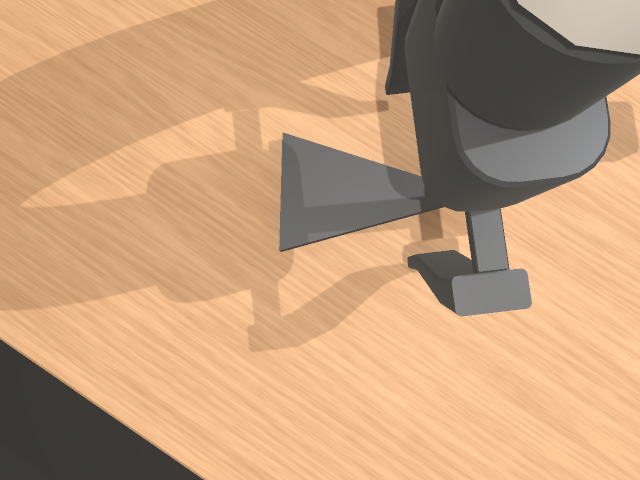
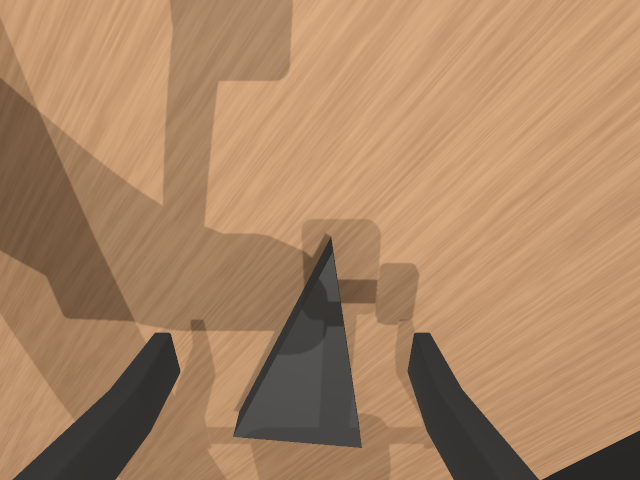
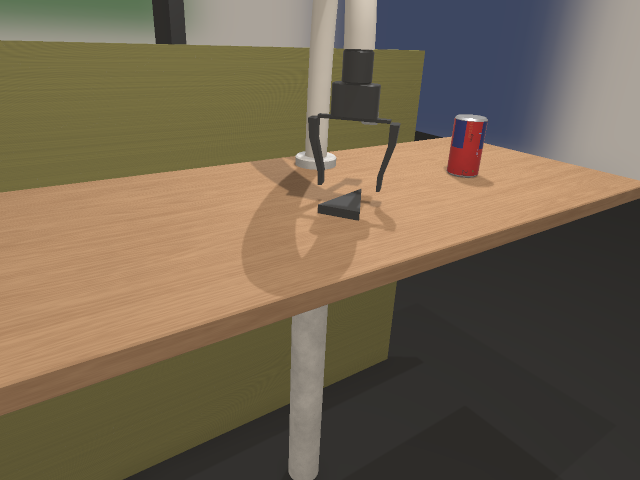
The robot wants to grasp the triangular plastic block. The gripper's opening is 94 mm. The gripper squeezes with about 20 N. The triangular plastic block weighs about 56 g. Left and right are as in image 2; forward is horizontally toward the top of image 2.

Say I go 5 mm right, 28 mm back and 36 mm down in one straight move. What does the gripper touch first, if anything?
The table
